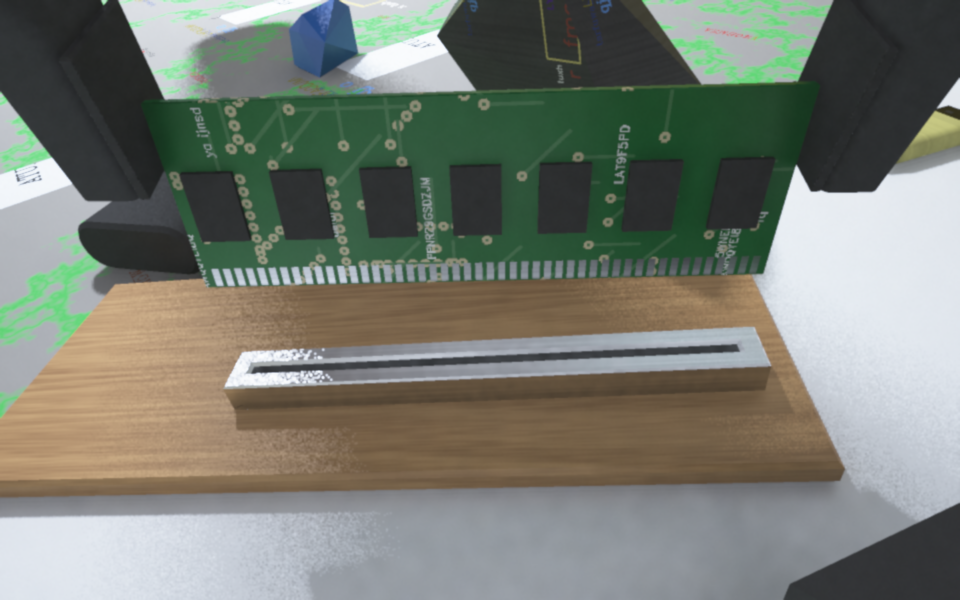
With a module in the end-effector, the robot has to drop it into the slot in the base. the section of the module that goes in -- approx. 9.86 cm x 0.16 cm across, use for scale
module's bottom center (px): [483, 279]
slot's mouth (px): [483, 357]
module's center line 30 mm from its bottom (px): [478, 112]
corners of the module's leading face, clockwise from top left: [224, 282], [745, 270], [748, 275], [221, 287]
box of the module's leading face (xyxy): [221, 270, 748, 287]
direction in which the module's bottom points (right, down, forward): [0.03, 0.81, 0.59]
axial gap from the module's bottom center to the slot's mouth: 20.8 mm
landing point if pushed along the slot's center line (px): [495, 361]
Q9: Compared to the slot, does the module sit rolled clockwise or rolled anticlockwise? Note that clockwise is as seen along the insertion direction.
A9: anticlockwise
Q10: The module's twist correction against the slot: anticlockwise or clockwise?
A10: The twist correction is clockwise.
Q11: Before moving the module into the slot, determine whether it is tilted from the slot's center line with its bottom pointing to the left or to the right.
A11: left
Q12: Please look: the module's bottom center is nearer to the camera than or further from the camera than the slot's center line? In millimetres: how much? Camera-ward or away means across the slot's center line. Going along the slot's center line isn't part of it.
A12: nearer, 1.9 mm
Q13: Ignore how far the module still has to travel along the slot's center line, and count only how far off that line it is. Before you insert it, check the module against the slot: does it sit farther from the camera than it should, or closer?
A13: Closer
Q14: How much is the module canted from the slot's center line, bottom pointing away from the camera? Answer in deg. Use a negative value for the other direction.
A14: -2
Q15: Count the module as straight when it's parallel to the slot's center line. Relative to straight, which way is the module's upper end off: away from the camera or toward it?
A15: Its upper end is off away from the camera.
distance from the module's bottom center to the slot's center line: 3.0 mm
